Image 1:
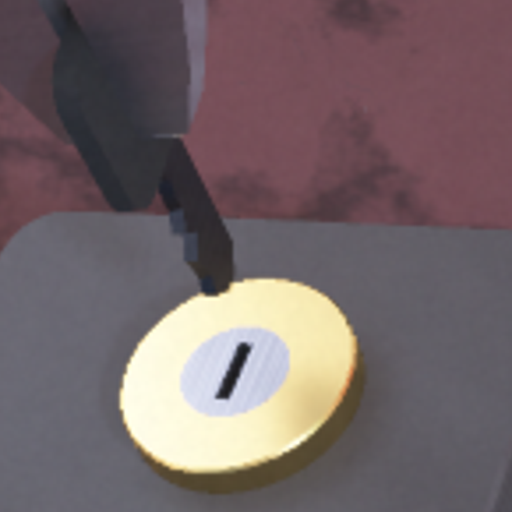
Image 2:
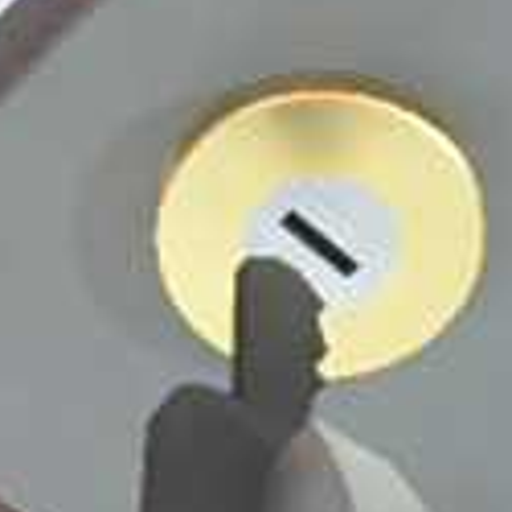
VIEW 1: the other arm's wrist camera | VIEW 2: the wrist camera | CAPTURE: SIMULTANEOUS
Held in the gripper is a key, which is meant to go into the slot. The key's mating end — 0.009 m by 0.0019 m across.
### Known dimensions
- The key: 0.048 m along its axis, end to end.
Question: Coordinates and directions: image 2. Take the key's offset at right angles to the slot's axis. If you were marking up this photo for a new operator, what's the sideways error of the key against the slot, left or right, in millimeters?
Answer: Left, 3.7 mm

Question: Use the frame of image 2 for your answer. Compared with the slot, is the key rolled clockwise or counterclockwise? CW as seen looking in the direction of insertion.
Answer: Counterclockwise

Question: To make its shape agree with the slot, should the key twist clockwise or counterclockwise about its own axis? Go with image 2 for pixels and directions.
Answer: Clockwise

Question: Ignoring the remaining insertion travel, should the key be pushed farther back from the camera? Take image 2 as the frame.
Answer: Yes.
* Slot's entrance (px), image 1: [234, 371]
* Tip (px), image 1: [225, 283]
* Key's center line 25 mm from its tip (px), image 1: [155, 149]
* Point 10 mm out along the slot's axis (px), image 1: [210, 322]
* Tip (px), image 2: [280, 269]
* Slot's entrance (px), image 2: [320, 244]
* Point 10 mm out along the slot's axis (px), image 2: [321, 301]
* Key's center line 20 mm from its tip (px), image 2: [283, 409]
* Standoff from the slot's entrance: 1.11 cm
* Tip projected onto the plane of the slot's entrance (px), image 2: [280, 207]
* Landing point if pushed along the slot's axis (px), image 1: [251, 338]
